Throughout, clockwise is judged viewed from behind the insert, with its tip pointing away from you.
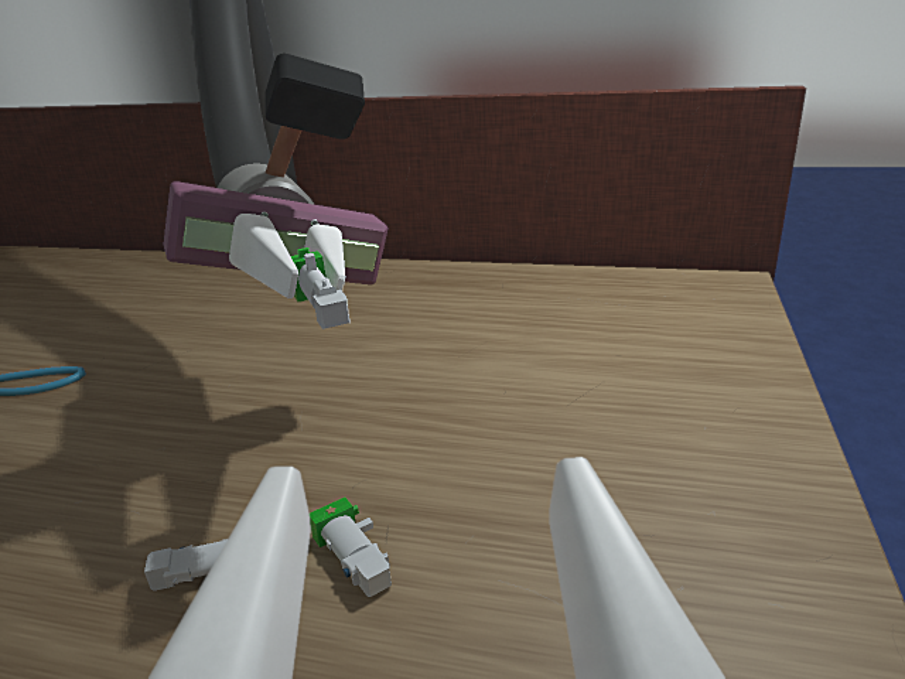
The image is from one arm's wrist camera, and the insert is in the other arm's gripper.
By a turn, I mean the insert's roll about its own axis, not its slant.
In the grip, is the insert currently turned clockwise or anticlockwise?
Clockwise

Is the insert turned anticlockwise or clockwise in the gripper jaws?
Clockwise
